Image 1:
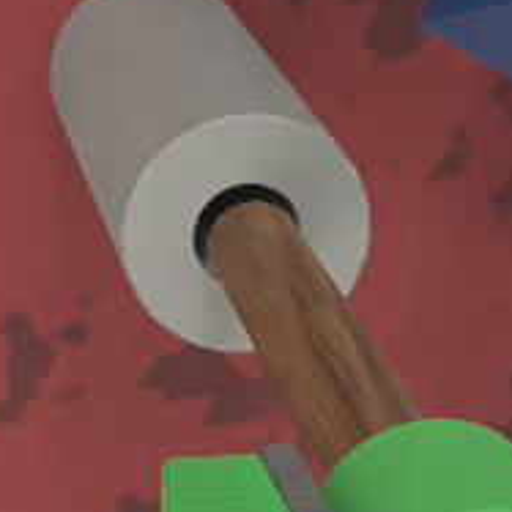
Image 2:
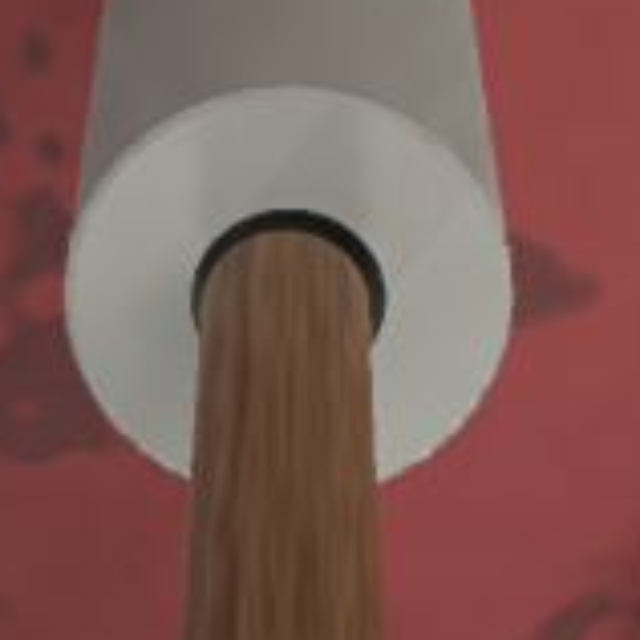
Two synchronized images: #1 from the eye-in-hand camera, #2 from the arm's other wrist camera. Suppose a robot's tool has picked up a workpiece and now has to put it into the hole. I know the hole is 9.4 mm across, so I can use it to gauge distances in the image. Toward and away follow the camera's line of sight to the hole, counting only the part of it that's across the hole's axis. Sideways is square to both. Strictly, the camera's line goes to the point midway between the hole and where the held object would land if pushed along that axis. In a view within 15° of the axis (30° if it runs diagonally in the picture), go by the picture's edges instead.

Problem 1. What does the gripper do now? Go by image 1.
It's lined up and straight, so guide it straight in.
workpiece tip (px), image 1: (252, 246)
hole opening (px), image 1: (247, 235)
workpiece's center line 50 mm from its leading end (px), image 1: (394, 478)
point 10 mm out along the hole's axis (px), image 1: (269, 273)
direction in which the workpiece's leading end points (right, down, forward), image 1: [-0.06, -0.30, 0.95]
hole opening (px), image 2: (288, 299)
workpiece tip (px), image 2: (285, 308)
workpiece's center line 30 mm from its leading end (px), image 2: (281, 601)
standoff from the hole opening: 1.8 mm
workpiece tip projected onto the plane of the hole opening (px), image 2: (285, 293)
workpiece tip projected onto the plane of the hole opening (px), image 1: (248, 239)
